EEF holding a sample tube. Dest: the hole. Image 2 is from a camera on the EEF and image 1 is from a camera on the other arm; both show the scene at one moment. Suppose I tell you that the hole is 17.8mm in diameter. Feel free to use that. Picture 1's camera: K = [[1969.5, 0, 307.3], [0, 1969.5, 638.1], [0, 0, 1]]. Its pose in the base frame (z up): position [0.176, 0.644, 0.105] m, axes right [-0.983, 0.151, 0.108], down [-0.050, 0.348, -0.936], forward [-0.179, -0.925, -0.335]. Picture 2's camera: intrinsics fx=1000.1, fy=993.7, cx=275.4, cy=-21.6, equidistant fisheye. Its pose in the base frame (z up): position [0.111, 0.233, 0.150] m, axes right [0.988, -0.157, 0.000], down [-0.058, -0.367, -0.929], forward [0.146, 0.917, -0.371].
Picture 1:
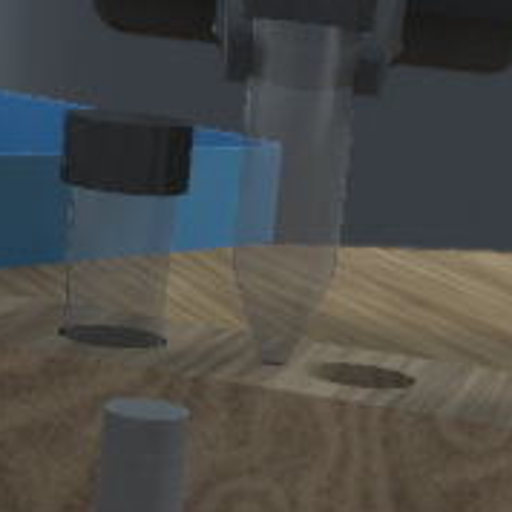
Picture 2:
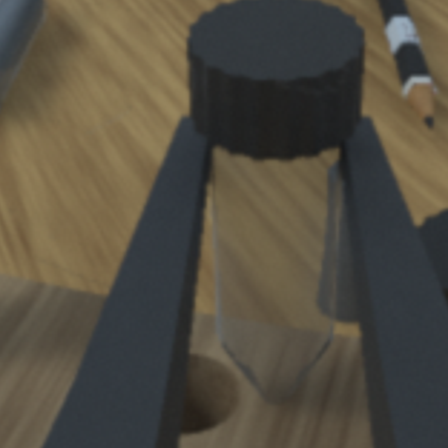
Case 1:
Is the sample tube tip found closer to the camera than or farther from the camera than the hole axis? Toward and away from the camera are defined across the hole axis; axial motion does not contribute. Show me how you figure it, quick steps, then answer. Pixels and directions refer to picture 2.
Picture 2: bottom at x=275, y=395, hole at x=182, y=392
Picture 1: bottom at x=273, y=363, hole at x=360, y=375
Let g be the gap along the axis, d the offset away from picture 2's camera, and s the offset to the right in picture 2
s ≈ 13.9 mm
In picture 2 it looks -1.5 mm out along the axis: 0.7 g + 0.71 d - 0.05 s = -1.5
In picture 1 it looks 0.3 mm out along the axis: 0.98 g - 0.2 d - 0.02 s = 0.3
Solving: g = 0.3 mm, d = -1.4 mm
So: Closer
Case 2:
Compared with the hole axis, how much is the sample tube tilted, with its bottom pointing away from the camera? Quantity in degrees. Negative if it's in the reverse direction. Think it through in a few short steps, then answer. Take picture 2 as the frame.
Bottom at x=275, y=395
50 mm back along its center line: x=275, y=122
If it were straight, that would be at x=275, y=107
The difference has a component of 14.2 px closer to the camera
At about 4.09 px/mm, that's 14.2 / 4.09 = 3.5 mm
Its top leans asin(3.5 / 50) = 4° that way, so its bottom points farther from the camera
So: +4
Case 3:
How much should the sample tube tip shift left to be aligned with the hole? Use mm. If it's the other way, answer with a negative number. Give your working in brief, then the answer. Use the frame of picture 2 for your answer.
Bottom at x=275, y=395, hole at x=182, y=392
Gap along the axis ≈ 0.3 mm
Pushed straight in, it lands at x=275, y=396
Its miss has a component of 92.9 px right
Scale that way ≈ 6.7 px/mm
Offset = 92.9 / 6.7 = 13.9 mm
So: +13.9
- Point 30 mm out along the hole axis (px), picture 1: x=383, y=183
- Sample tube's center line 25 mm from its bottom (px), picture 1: x=289, y=203
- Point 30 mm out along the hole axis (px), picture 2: x=170, y=236
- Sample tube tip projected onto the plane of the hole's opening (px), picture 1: x=273, y=365
